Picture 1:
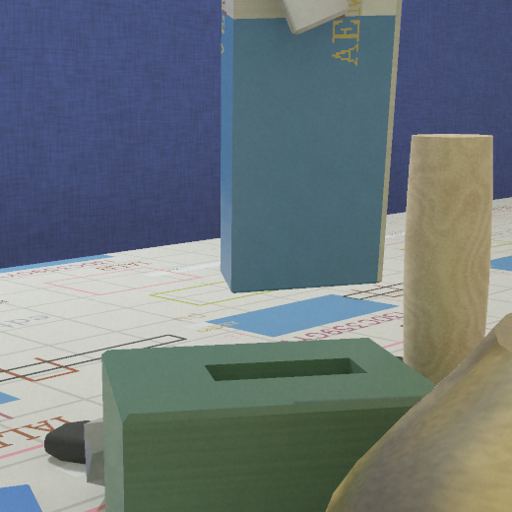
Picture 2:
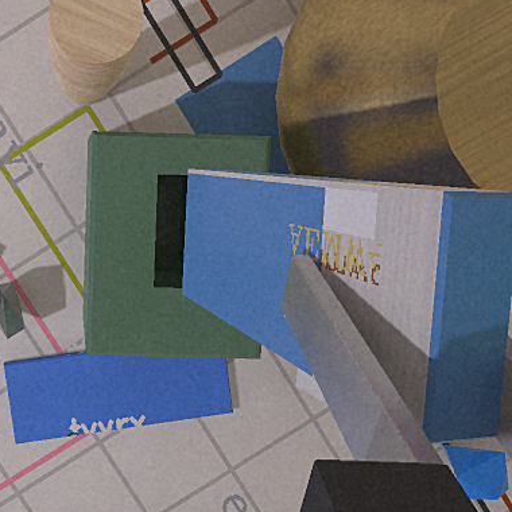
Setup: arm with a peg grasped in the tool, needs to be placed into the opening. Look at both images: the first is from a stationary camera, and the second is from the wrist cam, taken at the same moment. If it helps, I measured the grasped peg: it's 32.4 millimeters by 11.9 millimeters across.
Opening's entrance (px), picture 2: (177, 231)
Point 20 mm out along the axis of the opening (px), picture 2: (192, 239)
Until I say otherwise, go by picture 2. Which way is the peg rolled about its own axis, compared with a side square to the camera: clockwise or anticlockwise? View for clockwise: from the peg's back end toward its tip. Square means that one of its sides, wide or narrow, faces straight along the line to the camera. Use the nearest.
Anticlockwise
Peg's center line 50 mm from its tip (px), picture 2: (329, 272)
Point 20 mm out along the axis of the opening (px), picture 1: (285, 279)
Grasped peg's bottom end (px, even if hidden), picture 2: (205, 231)
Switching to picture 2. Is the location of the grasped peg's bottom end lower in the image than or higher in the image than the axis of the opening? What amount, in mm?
Higher, 2.2 mm
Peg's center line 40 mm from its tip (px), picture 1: (307, 92)
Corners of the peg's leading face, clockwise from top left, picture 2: (189, 171), (226, 172), (220, 289), (183, 290)
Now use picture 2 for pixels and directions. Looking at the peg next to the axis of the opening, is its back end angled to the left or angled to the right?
Right
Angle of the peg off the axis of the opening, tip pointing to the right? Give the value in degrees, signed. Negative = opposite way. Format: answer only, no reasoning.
-11.8
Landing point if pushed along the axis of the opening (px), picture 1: (298, 372)
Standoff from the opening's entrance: 20.6 mm
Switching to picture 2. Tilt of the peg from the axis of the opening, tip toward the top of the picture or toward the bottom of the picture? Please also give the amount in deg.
Up, 2.2°
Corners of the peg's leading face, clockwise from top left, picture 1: (224, 274), (362, 265), (377, 283), (233, 293)
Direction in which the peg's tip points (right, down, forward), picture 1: [0.00, 0.92, 0.39]
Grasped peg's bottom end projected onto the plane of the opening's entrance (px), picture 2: (188, 224)
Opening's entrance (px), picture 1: (284, 368)
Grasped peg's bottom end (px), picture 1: (300, 278)
